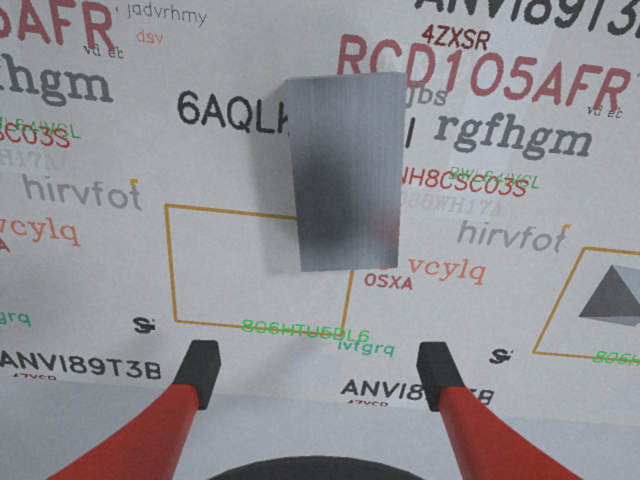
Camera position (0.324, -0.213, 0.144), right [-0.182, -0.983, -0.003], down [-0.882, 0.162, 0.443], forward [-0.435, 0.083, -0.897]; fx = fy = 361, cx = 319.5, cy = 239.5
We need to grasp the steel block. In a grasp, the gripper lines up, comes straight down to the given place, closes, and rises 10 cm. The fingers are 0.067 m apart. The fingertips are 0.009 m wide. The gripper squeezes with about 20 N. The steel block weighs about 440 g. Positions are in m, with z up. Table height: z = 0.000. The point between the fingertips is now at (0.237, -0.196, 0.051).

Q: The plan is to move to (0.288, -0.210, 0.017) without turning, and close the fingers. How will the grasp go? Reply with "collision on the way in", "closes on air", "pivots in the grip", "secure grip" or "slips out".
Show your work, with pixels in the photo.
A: Open fingertips: (238, 172) and (424, 174)
Their height above the table: 0.017 m
Way in: clear.
The fingers overlap it by 0.004 m from their tips.
Width at the pads: 0.038 m
Once gripped, the pads press on it head-on.
Weight: about 440 g
Center of mass: (345, 176), 0.003 m horizontally from the middle of where it's gripped
The pads can hold that.
Answer: secure grip
